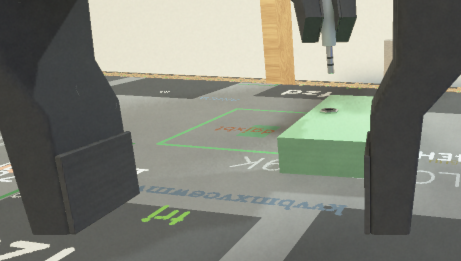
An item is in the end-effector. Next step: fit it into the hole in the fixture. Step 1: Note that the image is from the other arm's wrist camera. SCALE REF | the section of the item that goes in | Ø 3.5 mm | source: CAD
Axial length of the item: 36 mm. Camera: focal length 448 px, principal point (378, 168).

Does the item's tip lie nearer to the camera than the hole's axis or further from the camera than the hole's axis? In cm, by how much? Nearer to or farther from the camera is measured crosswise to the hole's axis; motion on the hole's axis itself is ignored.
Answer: Can't tell exactly from this view: probably between 0.20 cm further and 1.20 cm further. A closer look or another angle would help.
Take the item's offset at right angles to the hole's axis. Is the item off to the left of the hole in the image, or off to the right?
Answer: It's off to the right.
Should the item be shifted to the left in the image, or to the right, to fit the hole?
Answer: It should be shifted to the left.
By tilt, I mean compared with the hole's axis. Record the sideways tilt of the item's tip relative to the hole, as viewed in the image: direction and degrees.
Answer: Right, 2°
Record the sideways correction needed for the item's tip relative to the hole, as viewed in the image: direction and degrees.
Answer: Left, 2°
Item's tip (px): (331, 73)
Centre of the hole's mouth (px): (329, 109)
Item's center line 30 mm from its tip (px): (326, 11)
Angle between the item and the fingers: 35°
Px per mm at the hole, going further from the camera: 0.4
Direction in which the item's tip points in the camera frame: [0.03, 0.92, 0.38]
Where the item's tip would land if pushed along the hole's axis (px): (332, 108)
